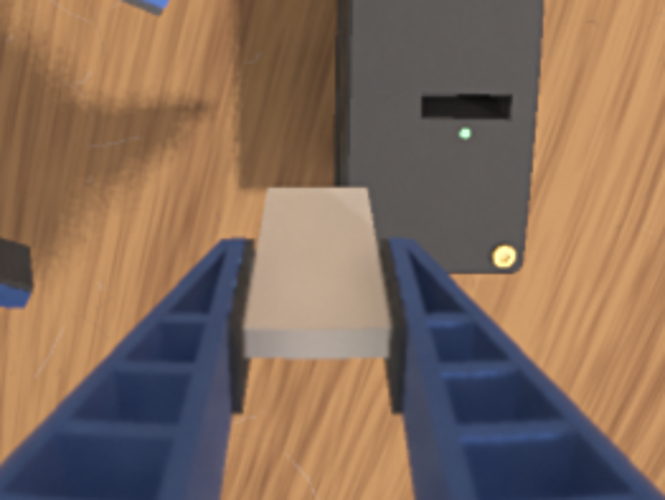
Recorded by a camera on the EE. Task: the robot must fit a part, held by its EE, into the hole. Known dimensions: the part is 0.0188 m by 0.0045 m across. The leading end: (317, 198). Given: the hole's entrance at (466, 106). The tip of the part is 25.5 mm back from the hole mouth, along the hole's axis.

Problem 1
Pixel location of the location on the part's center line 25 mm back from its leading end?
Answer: (317, 248)
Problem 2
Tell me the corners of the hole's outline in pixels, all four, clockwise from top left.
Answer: (422, 93), (511, 95), (509, 119), (421, 118)
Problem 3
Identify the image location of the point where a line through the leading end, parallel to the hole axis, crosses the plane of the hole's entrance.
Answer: (317, 160)
